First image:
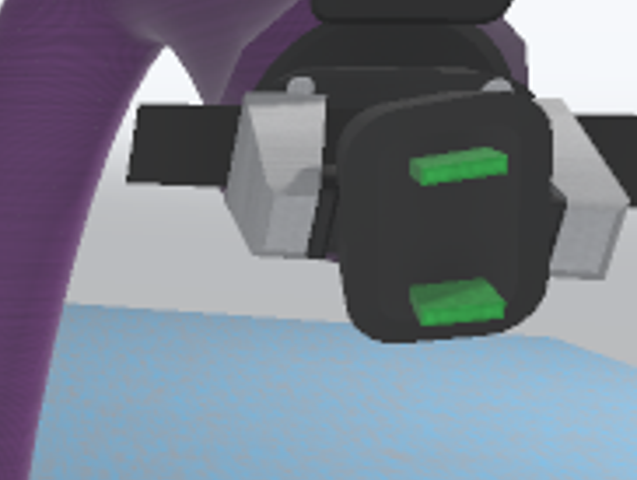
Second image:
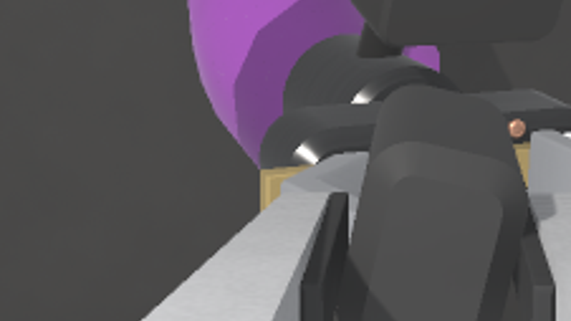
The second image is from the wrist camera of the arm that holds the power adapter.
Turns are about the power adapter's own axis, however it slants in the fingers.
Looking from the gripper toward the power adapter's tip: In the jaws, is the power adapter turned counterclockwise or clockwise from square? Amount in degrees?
Clockwise, 13°
